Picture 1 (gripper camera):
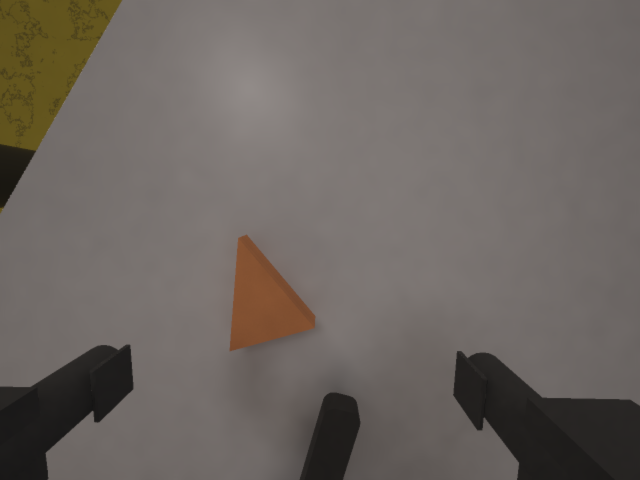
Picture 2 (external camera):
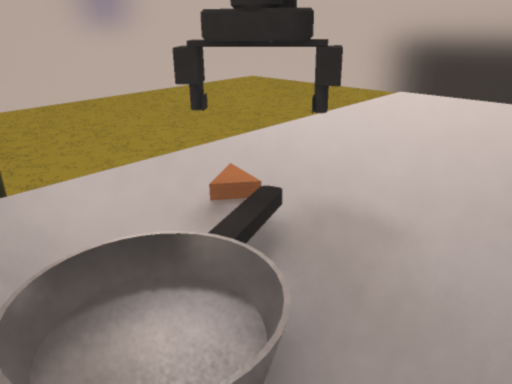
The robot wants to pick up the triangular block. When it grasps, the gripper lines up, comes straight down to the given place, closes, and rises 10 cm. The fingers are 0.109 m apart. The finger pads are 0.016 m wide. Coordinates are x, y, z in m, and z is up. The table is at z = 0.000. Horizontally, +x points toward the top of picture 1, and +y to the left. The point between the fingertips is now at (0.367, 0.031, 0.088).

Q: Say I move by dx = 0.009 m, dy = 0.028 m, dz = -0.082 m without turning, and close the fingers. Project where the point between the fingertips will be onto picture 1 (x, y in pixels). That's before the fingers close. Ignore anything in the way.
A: (262, 278)

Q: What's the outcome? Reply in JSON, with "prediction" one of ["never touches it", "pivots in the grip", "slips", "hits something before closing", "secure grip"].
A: {"prediction": "secure grip"}

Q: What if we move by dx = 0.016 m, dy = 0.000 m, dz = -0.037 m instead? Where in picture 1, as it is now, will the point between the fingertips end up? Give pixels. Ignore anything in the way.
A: (301, 289)

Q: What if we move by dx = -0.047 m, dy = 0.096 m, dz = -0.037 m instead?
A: (108, 412)

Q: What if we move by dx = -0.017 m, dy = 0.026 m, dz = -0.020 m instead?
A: (237, 379)

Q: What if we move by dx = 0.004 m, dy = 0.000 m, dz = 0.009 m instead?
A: (289, 376)

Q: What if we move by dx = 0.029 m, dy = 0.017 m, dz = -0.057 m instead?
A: (271, 254)

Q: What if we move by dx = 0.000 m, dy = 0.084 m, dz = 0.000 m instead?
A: (47, 368)
